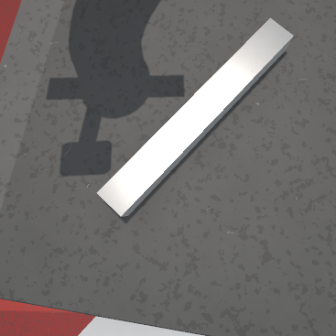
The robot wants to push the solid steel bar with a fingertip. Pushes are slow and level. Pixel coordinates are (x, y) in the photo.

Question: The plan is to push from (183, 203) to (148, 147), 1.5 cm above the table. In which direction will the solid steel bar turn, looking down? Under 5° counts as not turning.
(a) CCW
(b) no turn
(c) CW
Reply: c
